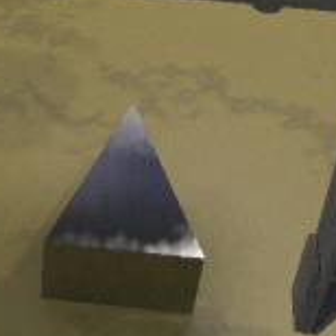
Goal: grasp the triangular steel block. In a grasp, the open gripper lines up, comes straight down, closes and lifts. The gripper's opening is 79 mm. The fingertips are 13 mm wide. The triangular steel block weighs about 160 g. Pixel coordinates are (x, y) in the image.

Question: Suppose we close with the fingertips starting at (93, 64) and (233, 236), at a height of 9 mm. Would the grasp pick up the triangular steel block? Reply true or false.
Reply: false
